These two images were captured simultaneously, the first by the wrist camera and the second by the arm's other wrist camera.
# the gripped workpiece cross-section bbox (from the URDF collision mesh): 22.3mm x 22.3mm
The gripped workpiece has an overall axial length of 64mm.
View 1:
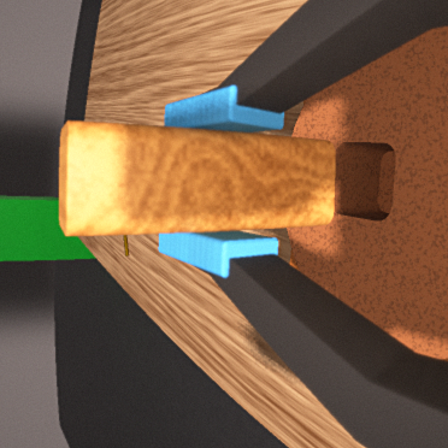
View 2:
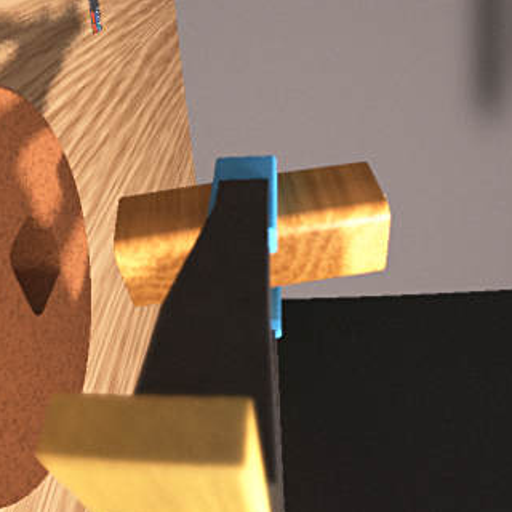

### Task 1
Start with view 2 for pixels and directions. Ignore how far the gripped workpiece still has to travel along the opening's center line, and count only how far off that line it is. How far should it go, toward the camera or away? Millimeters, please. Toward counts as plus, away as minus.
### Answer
-0.9 mm
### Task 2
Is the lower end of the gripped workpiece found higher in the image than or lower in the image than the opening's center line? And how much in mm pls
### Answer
1.4 mm higher
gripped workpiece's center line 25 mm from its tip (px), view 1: (227, 180)
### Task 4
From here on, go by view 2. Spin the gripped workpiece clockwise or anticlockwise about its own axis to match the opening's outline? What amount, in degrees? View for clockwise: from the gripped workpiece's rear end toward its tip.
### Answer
3 deg clockwise
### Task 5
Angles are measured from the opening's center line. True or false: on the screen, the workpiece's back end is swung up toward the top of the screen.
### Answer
True
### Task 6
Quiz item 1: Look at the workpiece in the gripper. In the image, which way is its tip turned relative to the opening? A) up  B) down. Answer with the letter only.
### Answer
B
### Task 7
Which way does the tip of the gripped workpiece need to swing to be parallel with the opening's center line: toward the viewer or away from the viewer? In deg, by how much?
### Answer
5 deg away
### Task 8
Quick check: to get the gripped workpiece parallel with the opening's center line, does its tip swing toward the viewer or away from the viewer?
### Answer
away
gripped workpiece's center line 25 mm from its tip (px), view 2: (223, 237)
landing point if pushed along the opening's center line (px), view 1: (360, 185)
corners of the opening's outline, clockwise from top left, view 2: (39, 196), (64, 262), (38, 323), (5, 255)
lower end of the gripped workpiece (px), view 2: (127, 252)
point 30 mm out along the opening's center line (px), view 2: (141, 257)
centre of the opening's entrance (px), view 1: (361, 180)
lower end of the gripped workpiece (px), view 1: (307, 182)
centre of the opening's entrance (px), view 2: (37, 259)
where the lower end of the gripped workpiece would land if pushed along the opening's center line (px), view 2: (36, 254)
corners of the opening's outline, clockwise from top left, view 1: (335, 141), (396, 143), (389, 223), (329, 212)
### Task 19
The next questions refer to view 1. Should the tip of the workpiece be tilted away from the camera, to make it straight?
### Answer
Yes
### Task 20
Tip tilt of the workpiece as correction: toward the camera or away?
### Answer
As correction, the tip should be tilted 8° away from the camera.
